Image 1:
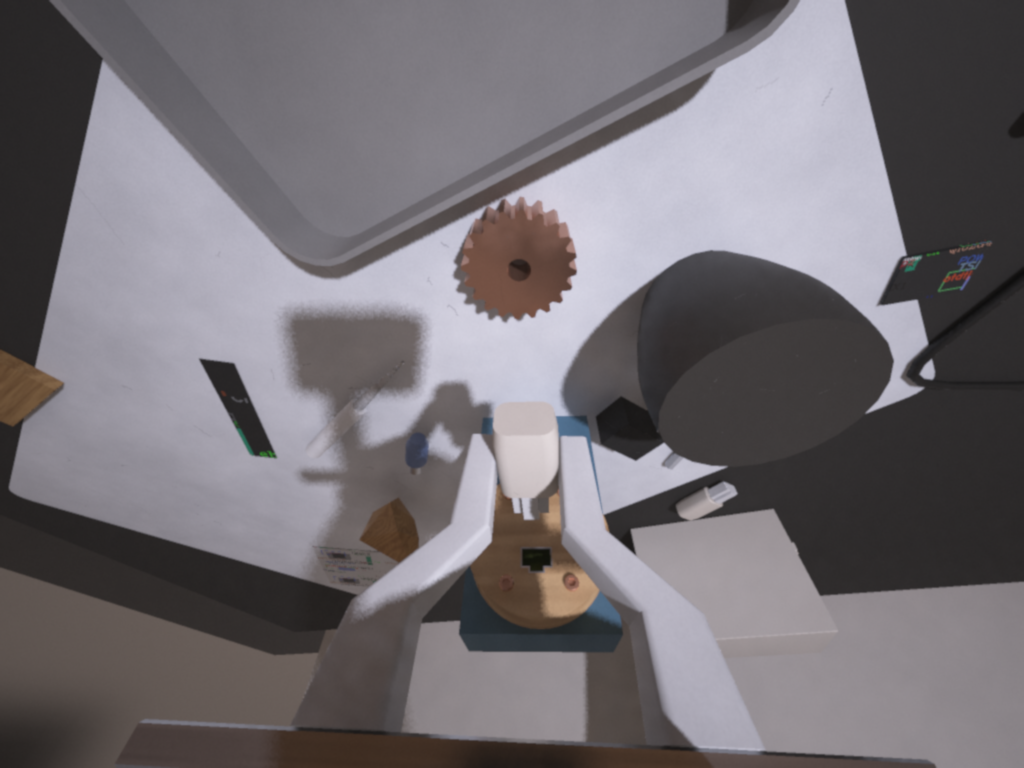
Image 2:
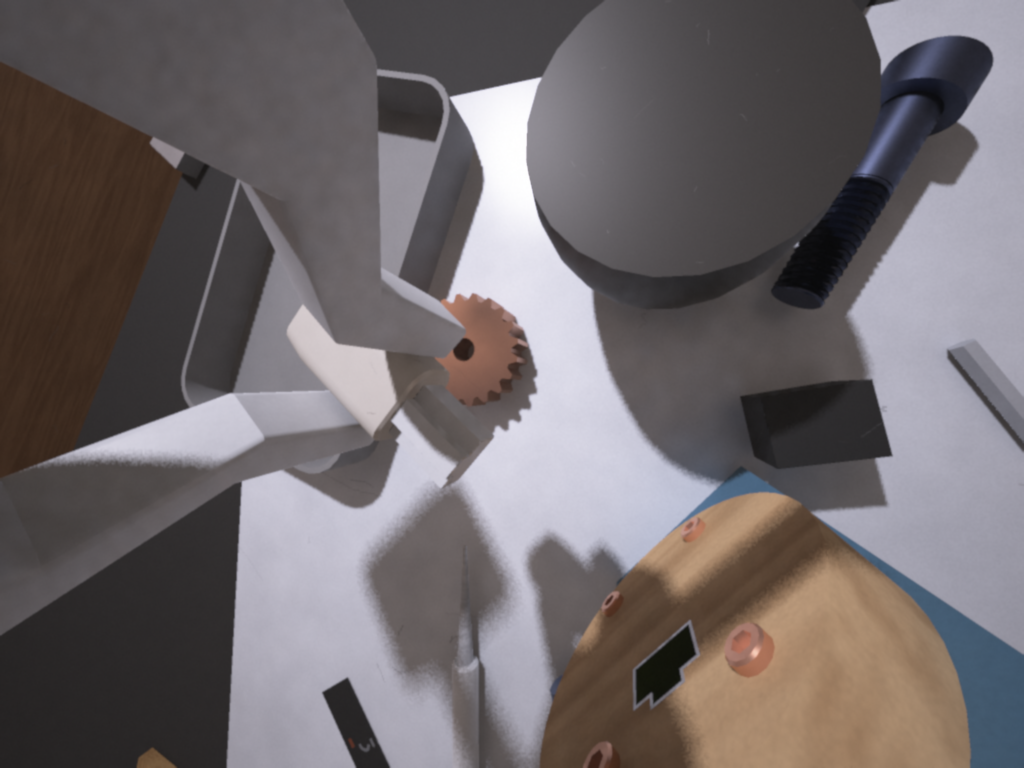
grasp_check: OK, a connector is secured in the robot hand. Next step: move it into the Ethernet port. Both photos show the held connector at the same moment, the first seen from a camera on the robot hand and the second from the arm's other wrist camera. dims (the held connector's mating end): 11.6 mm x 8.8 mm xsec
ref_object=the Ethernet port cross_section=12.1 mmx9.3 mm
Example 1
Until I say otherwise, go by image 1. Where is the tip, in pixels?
[531, 504]
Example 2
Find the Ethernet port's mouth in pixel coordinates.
[536, 557]
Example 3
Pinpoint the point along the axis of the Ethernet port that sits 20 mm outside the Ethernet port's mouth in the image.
[535, 535]
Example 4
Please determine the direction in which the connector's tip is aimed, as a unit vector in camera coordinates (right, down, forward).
[0.07, 0.74, 0.67]
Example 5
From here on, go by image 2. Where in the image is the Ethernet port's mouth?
[663, 663]
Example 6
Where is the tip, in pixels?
[469, 462]
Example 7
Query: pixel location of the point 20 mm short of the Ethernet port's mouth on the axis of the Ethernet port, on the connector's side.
[567, 560]
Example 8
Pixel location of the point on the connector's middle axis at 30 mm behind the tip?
[366, 357]
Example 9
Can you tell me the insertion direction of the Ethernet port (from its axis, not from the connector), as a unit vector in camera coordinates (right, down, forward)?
[0.71, 0.67, -0.24]
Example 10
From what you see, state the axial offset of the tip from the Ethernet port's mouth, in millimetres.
43.4 mm
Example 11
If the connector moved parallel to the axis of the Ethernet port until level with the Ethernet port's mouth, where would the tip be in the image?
[659, 666]
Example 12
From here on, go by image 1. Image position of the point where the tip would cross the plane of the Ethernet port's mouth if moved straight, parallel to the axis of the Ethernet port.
[534, 556]
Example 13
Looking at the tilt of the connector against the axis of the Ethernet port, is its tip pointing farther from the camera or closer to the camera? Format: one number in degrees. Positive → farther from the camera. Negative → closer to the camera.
0
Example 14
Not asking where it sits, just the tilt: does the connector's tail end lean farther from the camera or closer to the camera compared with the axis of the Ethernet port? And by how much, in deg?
0 deg
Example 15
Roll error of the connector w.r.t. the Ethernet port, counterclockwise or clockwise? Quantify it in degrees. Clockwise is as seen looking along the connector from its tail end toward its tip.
Clockwise, 1 deg
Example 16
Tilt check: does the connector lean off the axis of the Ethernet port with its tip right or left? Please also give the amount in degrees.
Right, 1 deg
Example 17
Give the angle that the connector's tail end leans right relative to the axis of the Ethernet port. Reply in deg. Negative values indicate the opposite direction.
-1
